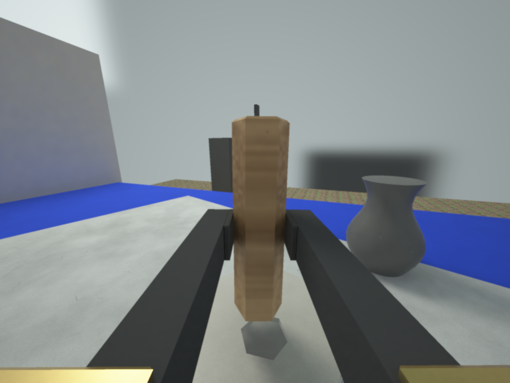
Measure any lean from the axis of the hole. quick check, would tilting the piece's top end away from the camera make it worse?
yes

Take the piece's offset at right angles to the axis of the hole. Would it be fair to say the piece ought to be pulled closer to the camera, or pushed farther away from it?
pulled

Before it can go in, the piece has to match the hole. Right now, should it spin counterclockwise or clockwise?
clockwise

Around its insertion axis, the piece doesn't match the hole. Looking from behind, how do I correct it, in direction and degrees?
Clockwise by 14°

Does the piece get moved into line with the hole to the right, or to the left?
right

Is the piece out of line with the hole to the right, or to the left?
left
